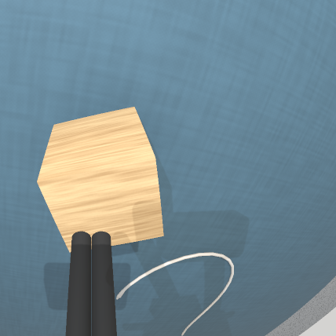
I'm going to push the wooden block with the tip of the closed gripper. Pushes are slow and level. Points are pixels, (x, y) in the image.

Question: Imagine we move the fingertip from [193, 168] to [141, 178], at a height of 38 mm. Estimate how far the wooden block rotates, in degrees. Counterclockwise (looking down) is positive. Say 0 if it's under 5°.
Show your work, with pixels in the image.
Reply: In the image, it goes mostly left.
The center of mass is at [104, 175]. Projected to the push's height, it's at [105, 187].
The push's line passes through the center of mass.
Pushing left, through the center of mass, slides it with almost no turn.
Answer: 0
